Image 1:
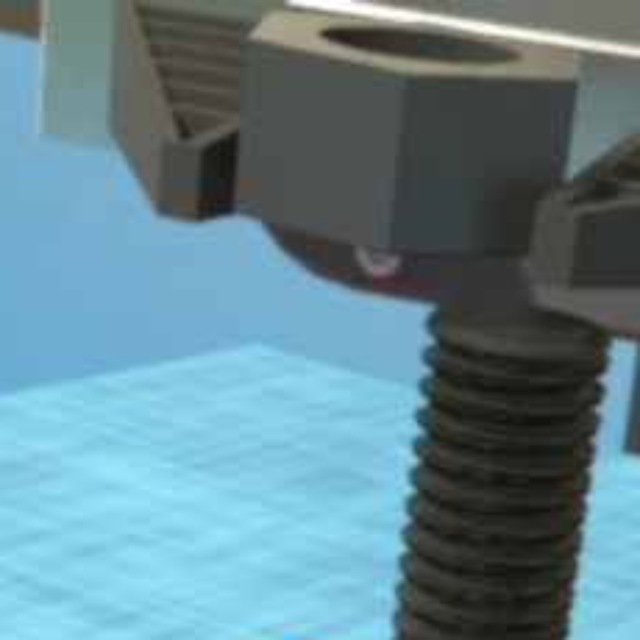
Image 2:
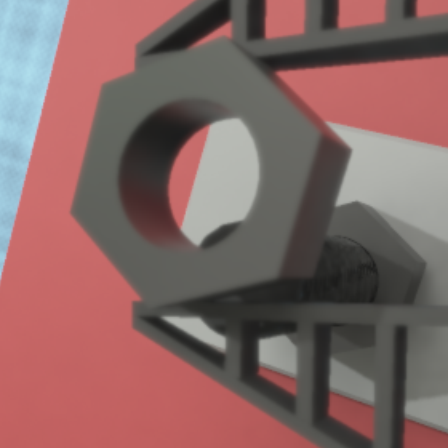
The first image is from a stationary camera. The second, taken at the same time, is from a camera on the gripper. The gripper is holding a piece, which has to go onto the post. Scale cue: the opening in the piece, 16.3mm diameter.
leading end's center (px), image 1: (401, 217)
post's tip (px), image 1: (520, 322)
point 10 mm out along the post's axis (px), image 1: (536, 198)
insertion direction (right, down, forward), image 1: [-0.11, 0.90, 0.42]
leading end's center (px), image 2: (230, 187)
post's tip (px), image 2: (242, 281)
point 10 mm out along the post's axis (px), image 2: (215, 281)
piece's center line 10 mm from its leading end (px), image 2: (198, 179)
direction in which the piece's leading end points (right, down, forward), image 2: [0.49, -0.05, 0.87]
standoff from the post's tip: 6.6 mm
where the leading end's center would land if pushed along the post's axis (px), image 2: (248, 192)
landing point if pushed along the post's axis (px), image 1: (392, 297)
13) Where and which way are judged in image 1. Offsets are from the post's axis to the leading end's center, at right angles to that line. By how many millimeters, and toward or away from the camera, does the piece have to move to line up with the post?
3.5 mm toward the camera.
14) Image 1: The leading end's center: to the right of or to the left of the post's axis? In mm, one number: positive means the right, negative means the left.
-10.7
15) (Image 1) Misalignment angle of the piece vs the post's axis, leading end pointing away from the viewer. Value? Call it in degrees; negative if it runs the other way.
+1
